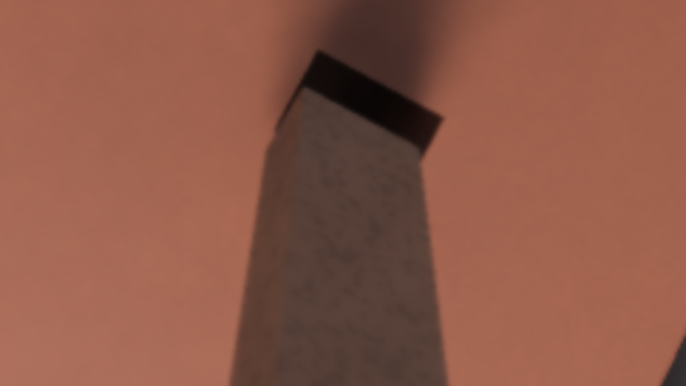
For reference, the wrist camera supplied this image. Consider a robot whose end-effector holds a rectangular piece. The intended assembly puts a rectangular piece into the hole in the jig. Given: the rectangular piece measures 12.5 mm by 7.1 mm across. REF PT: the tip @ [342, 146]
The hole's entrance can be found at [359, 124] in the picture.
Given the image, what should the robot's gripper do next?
Tilt the rectangular piece's back end 8° right and 14° up in the image, pivoting on its tip. Move the rectangular piece 2.0 mm right and 1.6 mm up in the image. Then slide it straight in.
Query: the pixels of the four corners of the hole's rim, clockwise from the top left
[317, 48], [444, 117], [402, 199], [272, 131]
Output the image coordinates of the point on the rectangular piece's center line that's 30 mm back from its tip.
[340, 314]
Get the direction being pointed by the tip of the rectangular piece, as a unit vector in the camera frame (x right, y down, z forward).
[-0.05, -0.19, 0.98]
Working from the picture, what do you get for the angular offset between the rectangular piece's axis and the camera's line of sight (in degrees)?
23°
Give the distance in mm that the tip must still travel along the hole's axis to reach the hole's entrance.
Hard to tell when looking along the axis: roughly 0 to 11 mm. A side view would settle it.
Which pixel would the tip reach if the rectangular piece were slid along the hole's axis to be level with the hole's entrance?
[339, 141]
